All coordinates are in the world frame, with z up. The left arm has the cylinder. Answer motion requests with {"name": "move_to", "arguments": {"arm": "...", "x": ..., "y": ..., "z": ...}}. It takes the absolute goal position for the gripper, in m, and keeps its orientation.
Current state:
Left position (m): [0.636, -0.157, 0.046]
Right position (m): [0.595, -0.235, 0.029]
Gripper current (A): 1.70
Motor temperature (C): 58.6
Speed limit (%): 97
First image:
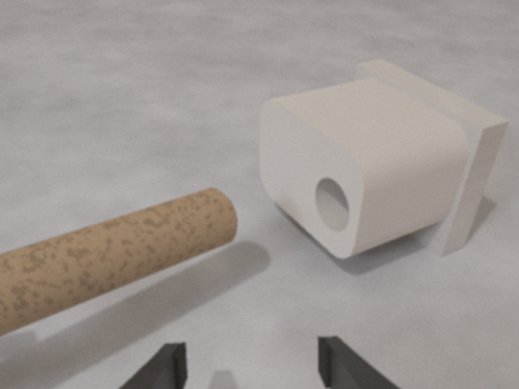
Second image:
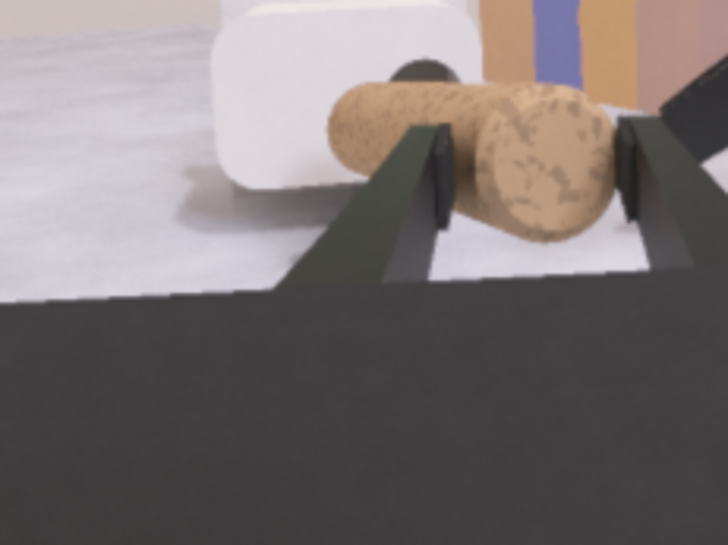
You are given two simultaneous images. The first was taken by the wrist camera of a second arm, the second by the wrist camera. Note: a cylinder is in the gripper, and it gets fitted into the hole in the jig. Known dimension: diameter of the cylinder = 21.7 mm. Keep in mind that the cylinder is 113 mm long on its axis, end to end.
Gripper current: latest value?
1.70 A
